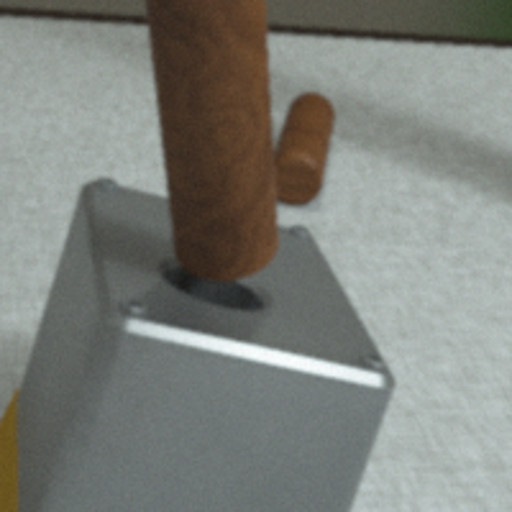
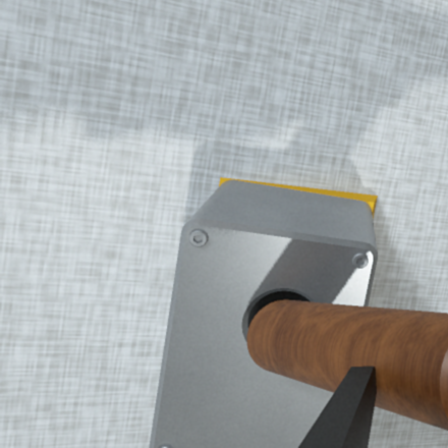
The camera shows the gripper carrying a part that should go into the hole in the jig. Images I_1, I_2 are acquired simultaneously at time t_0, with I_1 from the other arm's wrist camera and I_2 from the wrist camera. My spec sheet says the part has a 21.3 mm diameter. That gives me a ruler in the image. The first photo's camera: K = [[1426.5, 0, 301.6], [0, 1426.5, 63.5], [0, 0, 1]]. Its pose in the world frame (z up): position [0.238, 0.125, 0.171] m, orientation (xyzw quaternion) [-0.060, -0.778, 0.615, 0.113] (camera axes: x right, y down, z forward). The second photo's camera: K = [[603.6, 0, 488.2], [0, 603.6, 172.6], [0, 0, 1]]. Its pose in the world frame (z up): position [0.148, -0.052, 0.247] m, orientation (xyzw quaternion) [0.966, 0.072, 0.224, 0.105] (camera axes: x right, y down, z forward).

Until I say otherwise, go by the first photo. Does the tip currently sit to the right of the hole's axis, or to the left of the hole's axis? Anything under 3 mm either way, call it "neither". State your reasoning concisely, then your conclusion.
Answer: Tip at (226, 250), hole at (215, 283)
Gap along the axis ≈ 7.5 mm
Pushed straight in, it lands at (215, 283)
Its miss has a component of 0.4 px right
Scale that way ≈ 4.89 px/mm
Offset = 0.4 / 4.89 = 0.1 mm
So: neither

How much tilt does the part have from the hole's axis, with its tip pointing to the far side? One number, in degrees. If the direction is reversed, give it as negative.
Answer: 29

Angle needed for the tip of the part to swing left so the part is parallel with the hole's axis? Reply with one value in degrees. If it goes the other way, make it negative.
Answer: 16

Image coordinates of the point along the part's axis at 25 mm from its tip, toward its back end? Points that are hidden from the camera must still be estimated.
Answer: (218, 157)

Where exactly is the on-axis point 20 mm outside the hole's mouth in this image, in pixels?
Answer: (245, 193)

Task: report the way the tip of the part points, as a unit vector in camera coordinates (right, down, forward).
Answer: [0.03, 0.80, 0.60]

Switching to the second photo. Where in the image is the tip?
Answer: (280, 335)

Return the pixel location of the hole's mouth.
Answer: (282, 324)

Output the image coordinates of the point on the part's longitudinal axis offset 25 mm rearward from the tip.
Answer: (314, 342)

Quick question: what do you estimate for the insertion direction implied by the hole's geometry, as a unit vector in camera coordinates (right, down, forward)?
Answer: [-0.22, -0.20, 0.95]

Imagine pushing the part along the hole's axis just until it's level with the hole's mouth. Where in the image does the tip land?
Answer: (282, 324)

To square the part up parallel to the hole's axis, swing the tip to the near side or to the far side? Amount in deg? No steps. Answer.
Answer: 25° to the near side

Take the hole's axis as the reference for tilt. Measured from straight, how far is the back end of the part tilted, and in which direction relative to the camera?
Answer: 25°, toward the camera
